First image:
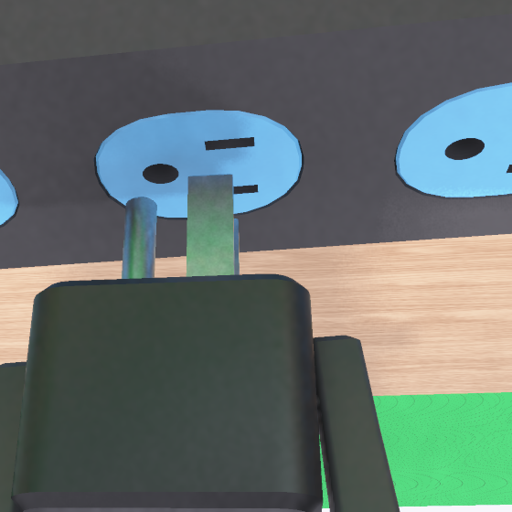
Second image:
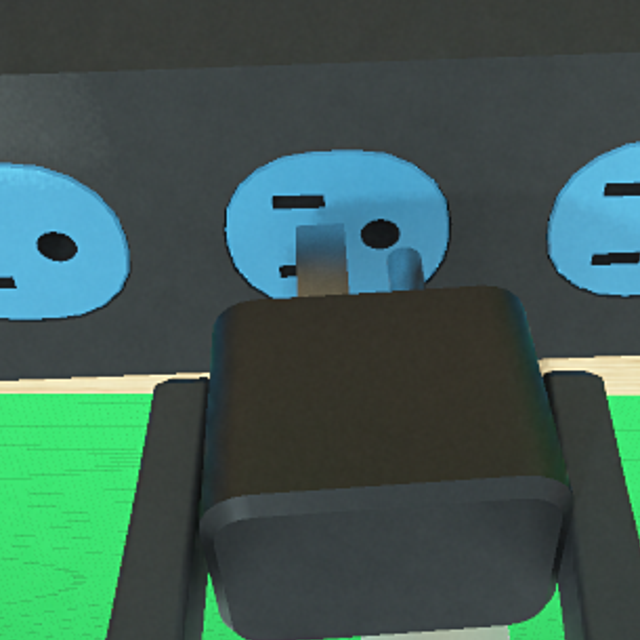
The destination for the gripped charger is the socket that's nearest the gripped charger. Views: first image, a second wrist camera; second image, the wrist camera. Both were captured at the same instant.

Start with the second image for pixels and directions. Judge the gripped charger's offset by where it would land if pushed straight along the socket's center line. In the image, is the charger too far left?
No

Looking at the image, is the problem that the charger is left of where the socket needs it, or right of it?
It's right of it.

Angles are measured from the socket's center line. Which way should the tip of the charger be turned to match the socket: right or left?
Right
